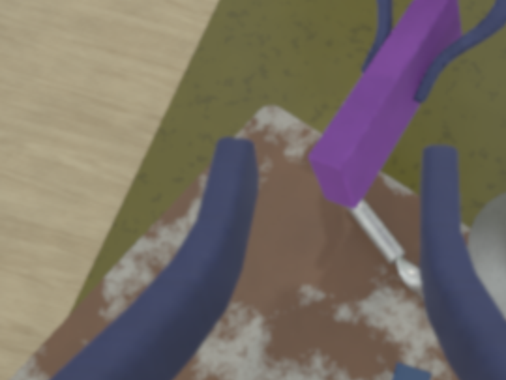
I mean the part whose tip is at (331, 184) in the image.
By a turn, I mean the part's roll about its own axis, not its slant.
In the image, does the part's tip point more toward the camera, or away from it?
toward

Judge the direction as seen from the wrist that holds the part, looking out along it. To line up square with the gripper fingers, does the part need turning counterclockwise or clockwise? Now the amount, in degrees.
18° counterclockwise

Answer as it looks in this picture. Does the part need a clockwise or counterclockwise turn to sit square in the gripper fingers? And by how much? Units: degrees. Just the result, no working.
18° clockwise

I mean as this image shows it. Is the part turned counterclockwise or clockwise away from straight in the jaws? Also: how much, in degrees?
18° counterclockwise

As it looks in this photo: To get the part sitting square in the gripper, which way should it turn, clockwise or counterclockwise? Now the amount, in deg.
18° clockwise
